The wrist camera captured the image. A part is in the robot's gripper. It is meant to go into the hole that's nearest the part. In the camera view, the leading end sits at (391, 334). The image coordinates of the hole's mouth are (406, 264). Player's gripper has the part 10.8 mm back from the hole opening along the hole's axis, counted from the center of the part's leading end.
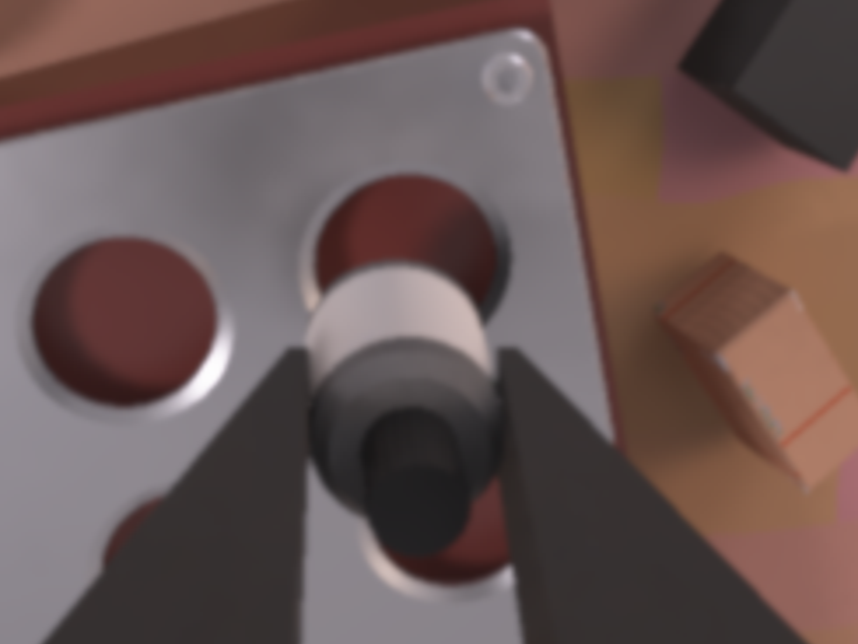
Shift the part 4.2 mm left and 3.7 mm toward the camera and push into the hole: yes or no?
No. That move goes the wrong way. Swing the part's rear end 3° right, pivoting on its leading end. Move the part 4.2 mm right and 3.7 mm toward the camera. Then push it straight in.

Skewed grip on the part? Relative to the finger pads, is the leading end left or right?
left
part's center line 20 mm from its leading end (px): (403, 412)
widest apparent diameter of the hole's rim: 187 px
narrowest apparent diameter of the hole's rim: 172 px
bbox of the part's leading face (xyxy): [322, 269, 461, 396]
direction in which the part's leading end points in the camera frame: [-0.04, -0.31, 0.95]
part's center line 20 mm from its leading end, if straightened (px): (412, 407)
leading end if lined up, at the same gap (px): (417, 296)
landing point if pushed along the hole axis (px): (382, 300)
